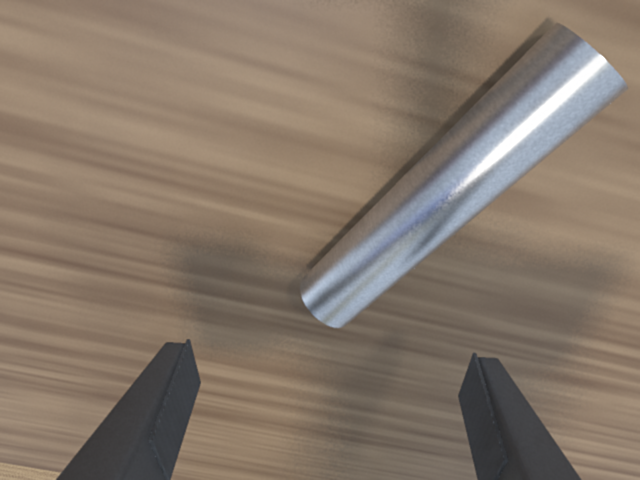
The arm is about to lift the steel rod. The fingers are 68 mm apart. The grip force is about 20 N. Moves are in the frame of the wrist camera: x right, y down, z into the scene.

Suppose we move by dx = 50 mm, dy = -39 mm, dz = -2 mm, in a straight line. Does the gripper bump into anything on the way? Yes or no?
Yes

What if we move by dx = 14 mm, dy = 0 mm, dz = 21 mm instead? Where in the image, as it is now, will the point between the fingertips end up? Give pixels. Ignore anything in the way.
[374, 347]

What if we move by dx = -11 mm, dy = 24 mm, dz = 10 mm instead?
[287, 443]

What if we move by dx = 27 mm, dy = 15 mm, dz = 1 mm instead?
[434, 426]

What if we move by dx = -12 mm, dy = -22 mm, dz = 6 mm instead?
[281, 278]

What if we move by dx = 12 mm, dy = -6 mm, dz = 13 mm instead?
[370, 333]
